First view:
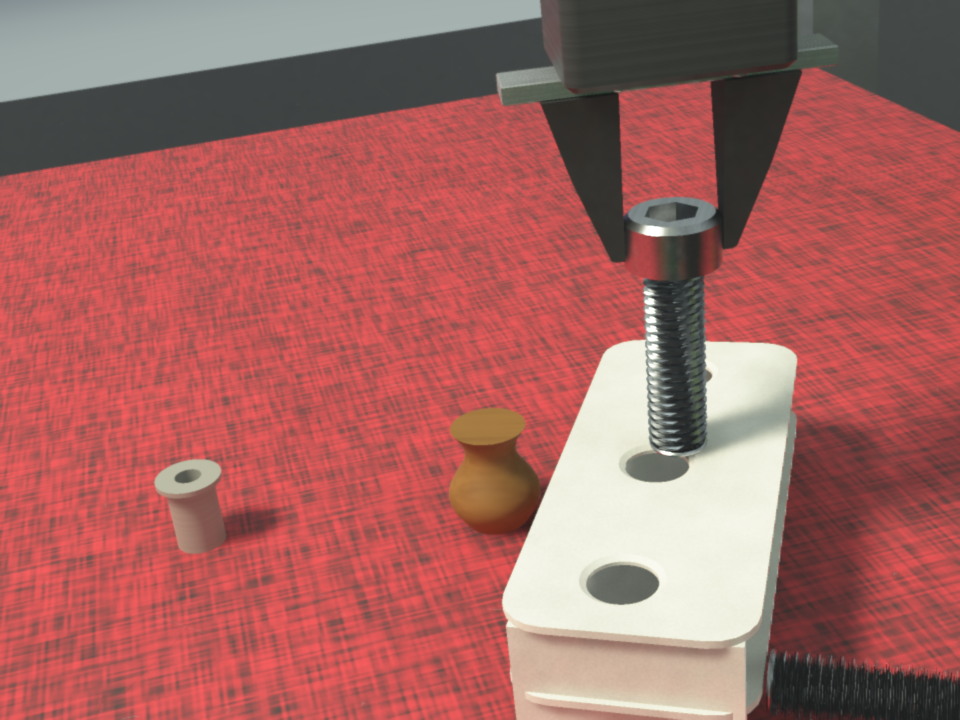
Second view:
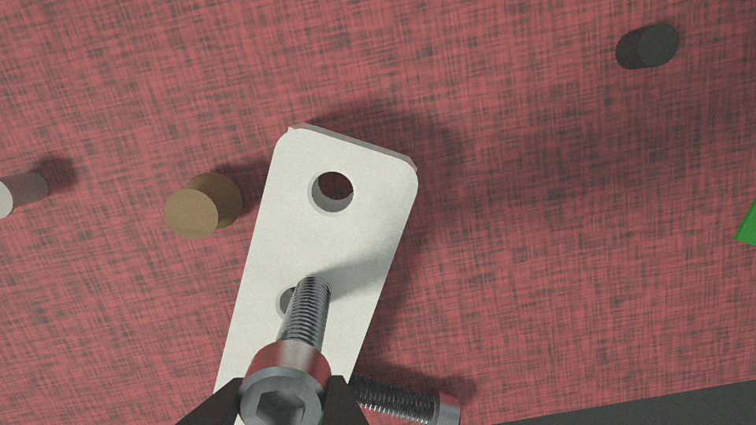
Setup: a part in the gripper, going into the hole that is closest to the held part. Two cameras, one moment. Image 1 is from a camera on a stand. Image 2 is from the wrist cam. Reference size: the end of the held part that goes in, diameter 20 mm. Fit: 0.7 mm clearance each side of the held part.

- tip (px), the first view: (678, 443)
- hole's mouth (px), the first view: (656, 462)
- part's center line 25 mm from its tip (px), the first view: (676, 377)
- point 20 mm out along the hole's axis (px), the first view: (654, 409)
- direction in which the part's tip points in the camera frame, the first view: [0.09, 0.89, 0.44]
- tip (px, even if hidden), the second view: (313, 291)
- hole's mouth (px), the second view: (298, 305)
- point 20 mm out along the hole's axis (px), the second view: (291, 325)
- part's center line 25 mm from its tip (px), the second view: (306, 316)
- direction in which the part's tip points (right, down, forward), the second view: [-0.02, -0.28, 0.96]
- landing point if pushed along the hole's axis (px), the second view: (313, 290)
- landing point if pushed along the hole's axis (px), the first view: (678, 446)
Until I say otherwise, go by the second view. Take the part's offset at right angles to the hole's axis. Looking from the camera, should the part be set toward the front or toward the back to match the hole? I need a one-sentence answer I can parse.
It should be set toward the back.
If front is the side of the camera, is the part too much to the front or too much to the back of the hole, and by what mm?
Too much to the front, 11 mm.
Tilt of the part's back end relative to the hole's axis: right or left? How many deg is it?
right, 1°
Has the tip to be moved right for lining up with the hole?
no
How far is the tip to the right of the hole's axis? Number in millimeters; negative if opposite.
5
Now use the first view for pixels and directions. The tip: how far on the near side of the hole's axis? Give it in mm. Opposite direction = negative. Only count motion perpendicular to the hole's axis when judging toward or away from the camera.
-10
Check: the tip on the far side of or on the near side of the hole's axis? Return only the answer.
far side
